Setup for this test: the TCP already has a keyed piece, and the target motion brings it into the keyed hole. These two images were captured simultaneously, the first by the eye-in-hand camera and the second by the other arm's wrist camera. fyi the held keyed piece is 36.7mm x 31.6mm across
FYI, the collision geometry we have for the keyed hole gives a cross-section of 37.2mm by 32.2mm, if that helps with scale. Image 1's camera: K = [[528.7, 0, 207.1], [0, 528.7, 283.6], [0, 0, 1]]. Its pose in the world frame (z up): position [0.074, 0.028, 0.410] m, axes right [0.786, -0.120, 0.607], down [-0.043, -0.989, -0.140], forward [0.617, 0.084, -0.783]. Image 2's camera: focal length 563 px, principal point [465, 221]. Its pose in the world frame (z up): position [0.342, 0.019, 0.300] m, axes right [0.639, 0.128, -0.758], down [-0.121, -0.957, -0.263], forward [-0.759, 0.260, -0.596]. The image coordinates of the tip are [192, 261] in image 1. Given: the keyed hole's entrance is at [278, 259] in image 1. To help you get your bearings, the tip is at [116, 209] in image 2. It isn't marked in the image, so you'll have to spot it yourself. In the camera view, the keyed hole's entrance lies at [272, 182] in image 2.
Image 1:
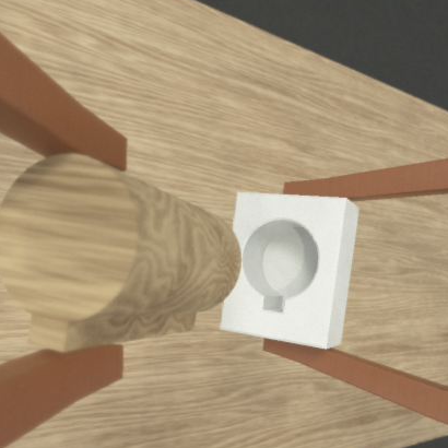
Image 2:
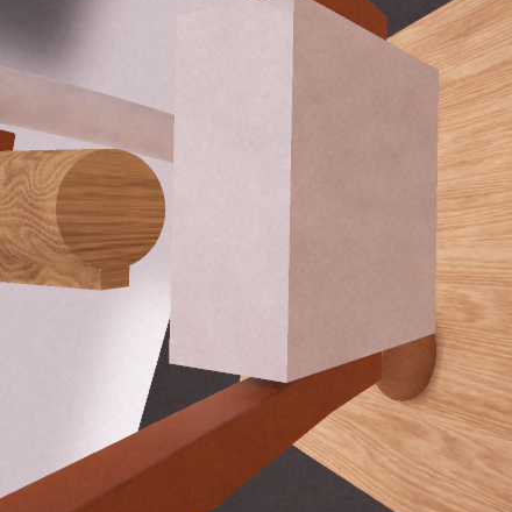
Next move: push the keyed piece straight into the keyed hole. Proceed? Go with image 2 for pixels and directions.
Not yet. Swing the keyed piece's back end 6.8° away from the camera, pivoting on its tip. Shift the keyed piece 5.5 mm up in the image and 6.0 mm toward the camera. Then push it straight in.
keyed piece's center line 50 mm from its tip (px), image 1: [108, 246]
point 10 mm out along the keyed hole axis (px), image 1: [269, 257]
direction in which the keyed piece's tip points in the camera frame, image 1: [0.34, 0.02, 0.94]
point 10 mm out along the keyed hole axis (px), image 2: [236, 183]
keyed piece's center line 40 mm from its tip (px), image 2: [10, 206]
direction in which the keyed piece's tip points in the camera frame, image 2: [0.95, 0.02, -0.32]
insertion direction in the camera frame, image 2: [0.90, 0.00, -0.43]
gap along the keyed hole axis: 60.2 mm
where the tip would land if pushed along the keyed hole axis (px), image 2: [293, 207]
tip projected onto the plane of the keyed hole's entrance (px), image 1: [261, 270]
